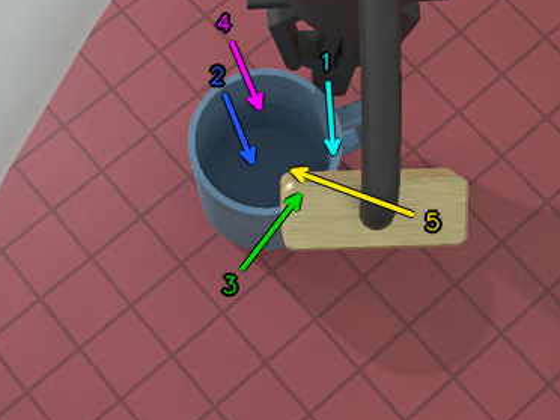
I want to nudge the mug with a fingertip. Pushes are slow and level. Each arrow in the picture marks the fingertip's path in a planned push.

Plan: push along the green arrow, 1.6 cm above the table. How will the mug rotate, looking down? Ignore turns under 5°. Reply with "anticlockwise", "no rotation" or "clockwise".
anticlockwise

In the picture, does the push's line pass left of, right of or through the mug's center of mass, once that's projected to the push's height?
Right of it

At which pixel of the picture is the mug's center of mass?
[274, 165]

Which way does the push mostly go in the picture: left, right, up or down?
up

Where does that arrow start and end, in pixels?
From [242, 268] to [298, 196]
